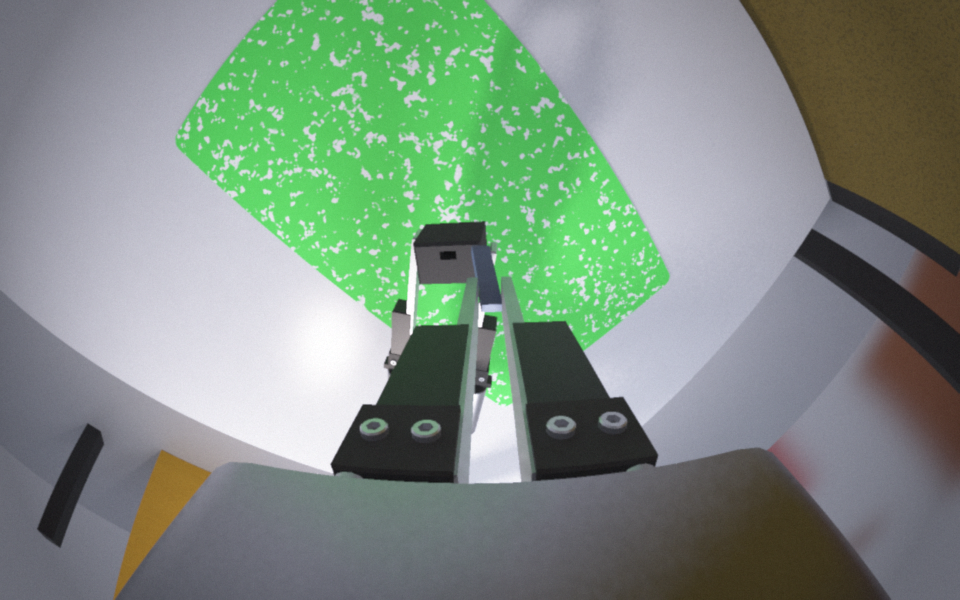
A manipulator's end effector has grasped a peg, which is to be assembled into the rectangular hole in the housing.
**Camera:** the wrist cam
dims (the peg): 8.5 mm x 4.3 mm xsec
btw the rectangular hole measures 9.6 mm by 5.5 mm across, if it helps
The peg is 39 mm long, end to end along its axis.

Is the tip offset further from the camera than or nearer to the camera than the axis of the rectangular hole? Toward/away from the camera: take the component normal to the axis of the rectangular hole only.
nearer

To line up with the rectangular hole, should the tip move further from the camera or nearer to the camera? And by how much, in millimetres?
further, 21.3 mm

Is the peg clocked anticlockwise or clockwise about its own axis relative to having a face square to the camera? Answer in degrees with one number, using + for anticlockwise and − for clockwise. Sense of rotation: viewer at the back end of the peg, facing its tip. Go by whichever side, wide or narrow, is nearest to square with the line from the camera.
-14

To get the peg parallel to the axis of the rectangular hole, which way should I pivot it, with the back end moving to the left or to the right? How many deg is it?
left, 16 degrees

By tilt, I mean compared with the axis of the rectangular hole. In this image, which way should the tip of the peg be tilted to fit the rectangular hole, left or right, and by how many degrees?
Right, 16 degrees

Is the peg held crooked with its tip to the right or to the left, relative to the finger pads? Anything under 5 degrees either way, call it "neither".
left

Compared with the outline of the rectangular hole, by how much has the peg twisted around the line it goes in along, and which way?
Clockwise, 9°.

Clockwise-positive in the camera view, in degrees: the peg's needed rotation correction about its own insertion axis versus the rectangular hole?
-9°

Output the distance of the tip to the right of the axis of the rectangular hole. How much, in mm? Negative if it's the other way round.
15.0

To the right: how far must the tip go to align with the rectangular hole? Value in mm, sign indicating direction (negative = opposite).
-15.0

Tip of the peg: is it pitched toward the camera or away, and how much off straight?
Toward, 12°

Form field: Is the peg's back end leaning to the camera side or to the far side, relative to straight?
The back end leans 12° to the far side.

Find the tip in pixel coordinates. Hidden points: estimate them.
[480, 248]

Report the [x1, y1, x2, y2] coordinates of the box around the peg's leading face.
[471, 245, 489, 252]

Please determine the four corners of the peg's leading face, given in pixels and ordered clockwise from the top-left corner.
[471, 245], [489, 245], [488, 252], [471, 252]

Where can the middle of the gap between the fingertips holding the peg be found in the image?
[489, 294]

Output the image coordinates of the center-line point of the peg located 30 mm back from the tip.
[489, 292]

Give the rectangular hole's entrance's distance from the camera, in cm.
20.9 cm

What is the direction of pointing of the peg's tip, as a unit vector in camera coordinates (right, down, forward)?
[-0.12, -0.72, 0.68]

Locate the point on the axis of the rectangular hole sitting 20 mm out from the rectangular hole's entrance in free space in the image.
[441, 270]

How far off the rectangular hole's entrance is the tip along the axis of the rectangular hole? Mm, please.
26.6 mm

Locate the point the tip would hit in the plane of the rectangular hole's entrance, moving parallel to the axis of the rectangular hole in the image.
[484, 230]
